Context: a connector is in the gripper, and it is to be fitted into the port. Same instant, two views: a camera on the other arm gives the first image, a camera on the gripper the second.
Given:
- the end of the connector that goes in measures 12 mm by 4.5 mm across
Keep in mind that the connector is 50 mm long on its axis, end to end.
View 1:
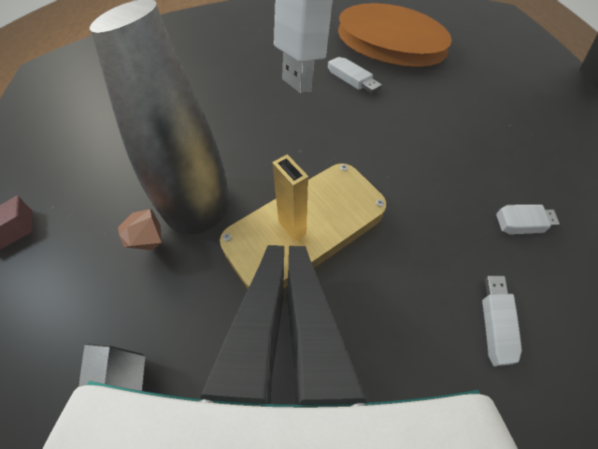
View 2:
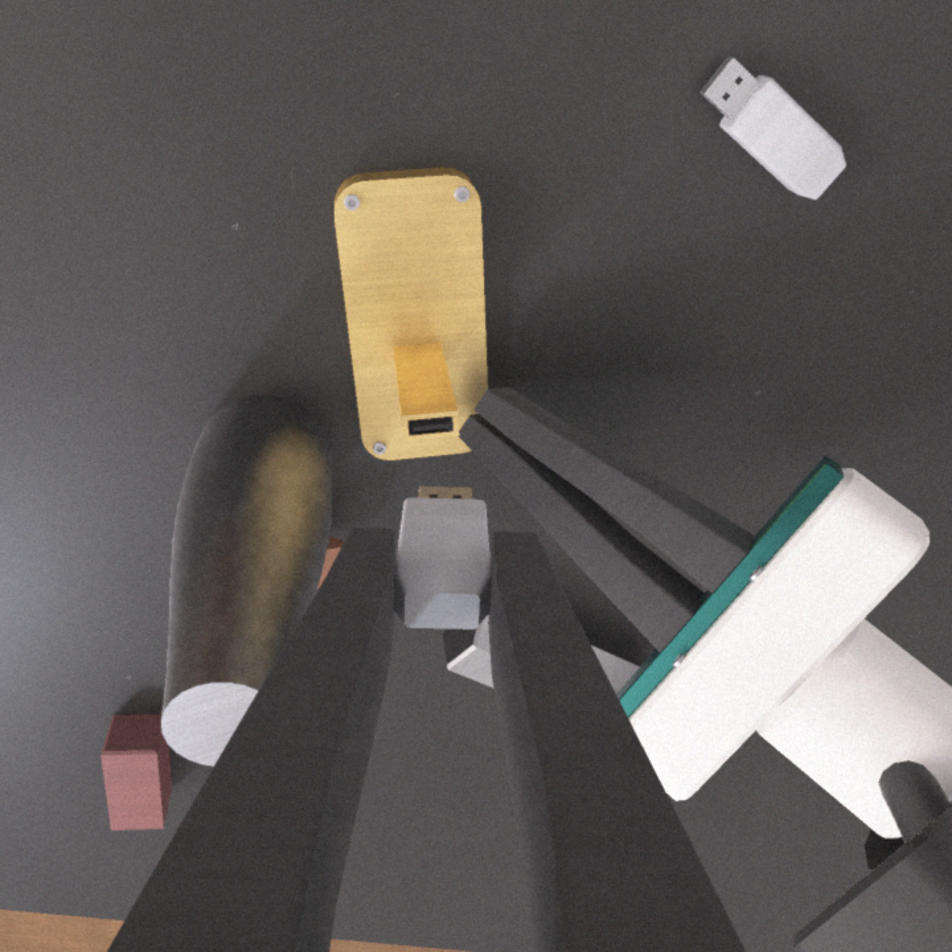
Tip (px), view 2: [445, 495]
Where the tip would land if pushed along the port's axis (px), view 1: [297, 165]
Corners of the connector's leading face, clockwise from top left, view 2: [419, 485], [471, 487], [471, 505], [418, 503]
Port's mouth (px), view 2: [430, 426]
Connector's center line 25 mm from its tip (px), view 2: [443, 545]
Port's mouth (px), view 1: [290, 169]
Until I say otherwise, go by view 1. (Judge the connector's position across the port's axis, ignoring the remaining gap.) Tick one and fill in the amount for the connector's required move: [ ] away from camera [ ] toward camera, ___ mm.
Toward camera, 2.1 mm
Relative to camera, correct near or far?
Near
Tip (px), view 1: [296, 85]
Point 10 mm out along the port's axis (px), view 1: [289, 152]
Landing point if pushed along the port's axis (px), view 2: [430, 413]
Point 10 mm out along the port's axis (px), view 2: [434, 443]
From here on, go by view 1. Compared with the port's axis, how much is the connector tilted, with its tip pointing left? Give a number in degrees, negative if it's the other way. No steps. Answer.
4
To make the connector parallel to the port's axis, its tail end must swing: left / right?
Left
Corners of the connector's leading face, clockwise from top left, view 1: [281, 79], [293, 77], [312, 91], [300, 93]
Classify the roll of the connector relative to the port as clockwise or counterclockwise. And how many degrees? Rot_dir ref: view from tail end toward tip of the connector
5 degrees clockwise
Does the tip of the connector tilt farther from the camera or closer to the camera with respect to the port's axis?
Closer
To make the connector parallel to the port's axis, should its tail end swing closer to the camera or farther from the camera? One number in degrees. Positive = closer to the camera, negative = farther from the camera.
10
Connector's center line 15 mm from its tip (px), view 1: [299, 42]
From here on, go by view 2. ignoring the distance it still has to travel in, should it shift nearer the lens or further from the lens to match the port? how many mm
further from the lens, 3.7 mm
